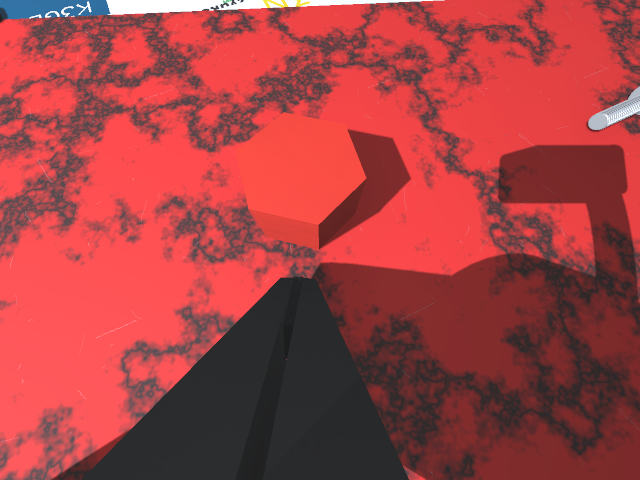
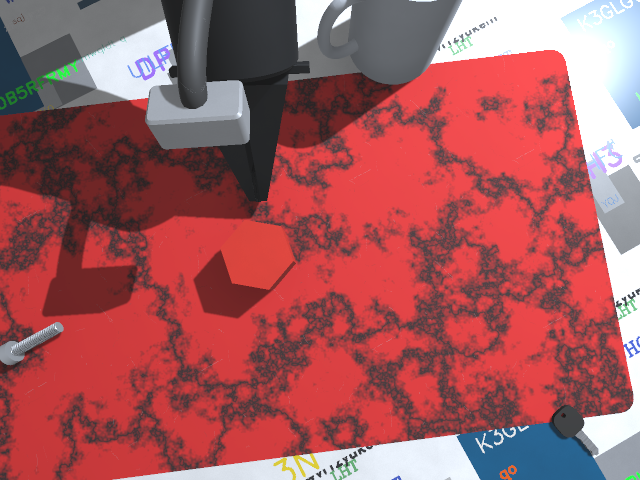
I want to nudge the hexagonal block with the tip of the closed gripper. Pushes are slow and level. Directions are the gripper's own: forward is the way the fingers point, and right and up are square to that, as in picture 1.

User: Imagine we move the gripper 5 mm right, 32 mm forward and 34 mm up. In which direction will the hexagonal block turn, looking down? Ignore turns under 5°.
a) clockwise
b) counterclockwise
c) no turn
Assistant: b
